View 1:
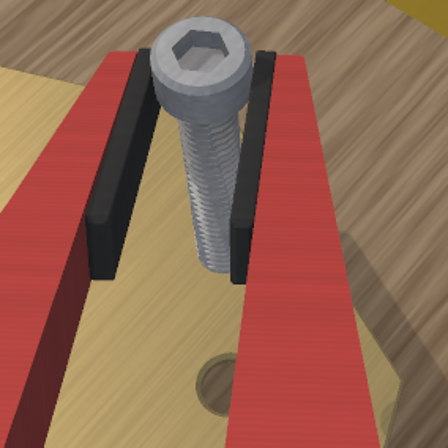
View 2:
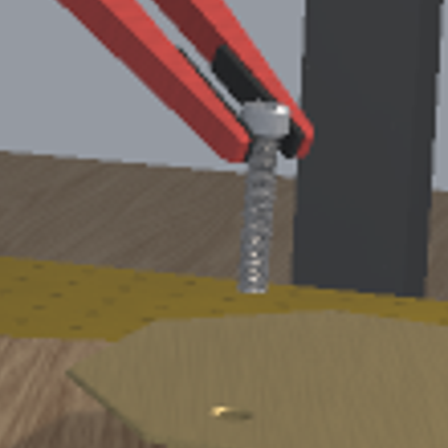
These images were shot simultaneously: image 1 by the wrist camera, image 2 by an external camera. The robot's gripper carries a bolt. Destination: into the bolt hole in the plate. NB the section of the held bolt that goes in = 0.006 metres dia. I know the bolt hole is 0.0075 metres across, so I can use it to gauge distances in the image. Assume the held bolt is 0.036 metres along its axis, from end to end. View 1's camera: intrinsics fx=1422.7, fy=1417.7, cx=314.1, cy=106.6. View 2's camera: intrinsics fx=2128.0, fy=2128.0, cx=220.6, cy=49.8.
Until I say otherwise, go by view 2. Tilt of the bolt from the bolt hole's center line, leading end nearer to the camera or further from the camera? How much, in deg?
Further, 2°
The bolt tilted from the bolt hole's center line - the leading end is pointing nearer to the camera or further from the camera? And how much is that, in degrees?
Further, 2°
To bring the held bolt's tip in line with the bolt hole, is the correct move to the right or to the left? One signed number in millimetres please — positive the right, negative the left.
-2.8
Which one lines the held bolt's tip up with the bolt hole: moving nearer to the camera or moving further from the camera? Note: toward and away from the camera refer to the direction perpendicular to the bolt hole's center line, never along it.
Further
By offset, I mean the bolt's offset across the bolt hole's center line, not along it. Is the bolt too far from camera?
No
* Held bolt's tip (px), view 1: (223, 251)
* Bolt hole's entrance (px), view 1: (230, 384)
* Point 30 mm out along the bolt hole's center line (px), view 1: (215, 274)
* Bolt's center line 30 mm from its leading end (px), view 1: (205, 91)
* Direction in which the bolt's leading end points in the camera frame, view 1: [0.01, 0.59, 0.81]
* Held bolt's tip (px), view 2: (252, 290)
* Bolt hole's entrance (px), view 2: (231, 414)
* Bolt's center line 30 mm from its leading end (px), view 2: (263, 136)
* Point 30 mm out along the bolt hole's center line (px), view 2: (239, 263)
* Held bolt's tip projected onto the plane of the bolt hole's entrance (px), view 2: (245, 421)
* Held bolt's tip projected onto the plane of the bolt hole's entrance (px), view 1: (235, 348)
